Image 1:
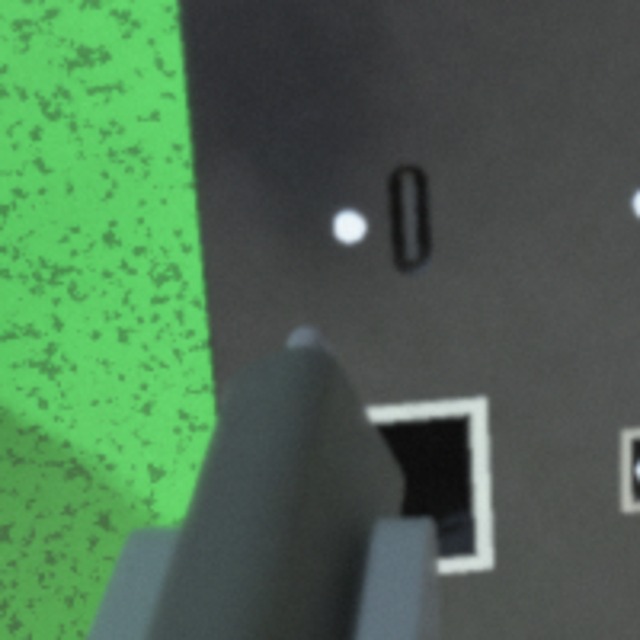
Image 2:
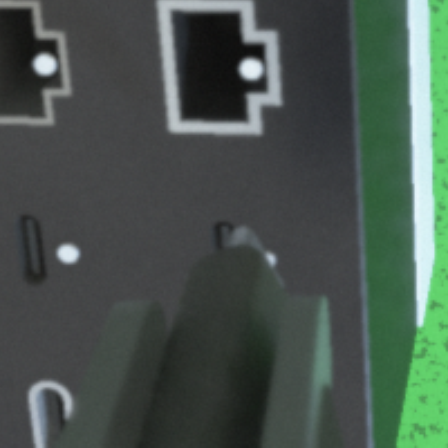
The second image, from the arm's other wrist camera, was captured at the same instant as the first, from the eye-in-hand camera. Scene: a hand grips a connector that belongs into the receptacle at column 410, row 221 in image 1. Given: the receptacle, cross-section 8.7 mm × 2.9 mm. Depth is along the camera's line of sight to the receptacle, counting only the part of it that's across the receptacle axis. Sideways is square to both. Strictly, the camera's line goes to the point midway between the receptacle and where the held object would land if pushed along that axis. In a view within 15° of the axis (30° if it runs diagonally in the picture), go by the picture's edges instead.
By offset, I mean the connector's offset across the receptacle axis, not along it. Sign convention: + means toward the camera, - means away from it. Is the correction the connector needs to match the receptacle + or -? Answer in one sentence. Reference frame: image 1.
The correction is +.

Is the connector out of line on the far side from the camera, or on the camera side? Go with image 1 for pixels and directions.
On the far side from the camera, 6.2 mm.

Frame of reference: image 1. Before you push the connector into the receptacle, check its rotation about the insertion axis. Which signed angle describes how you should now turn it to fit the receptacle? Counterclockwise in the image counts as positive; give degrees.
-23°

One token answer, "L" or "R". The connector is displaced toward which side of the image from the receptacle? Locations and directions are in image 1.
L

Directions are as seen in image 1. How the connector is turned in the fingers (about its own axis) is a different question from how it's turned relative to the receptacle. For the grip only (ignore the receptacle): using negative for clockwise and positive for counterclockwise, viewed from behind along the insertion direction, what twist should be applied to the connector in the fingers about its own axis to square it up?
-23°

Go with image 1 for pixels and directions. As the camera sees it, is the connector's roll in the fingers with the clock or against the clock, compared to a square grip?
against the clock

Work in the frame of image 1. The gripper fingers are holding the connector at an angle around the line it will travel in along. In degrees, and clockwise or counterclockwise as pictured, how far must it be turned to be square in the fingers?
23 degrees, clockwise

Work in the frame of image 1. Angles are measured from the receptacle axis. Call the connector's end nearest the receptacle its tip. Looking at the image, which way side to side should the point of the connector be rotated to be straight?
Left
